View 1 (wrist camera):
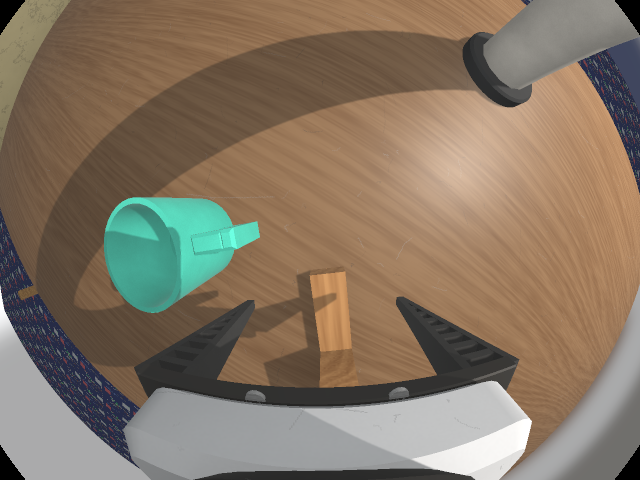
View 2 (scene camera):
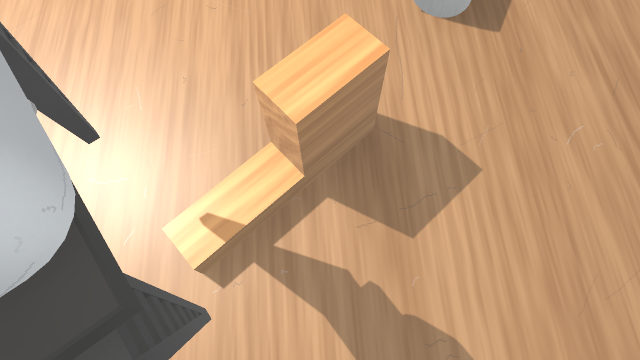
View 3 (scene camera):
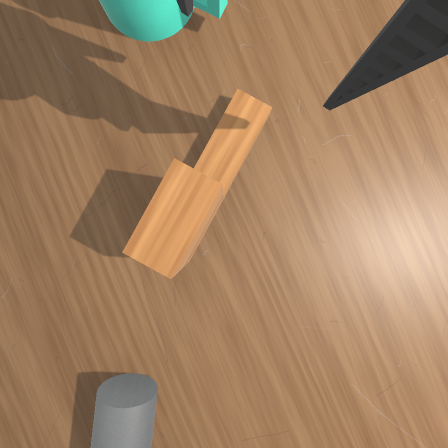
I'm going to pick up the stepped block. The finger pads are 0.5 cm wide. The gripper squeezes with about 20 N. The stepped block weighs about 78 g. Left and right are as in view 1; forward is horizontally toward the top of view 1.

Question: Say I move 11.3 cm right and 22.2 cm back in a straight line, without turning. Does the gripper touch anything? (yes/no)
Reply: yes
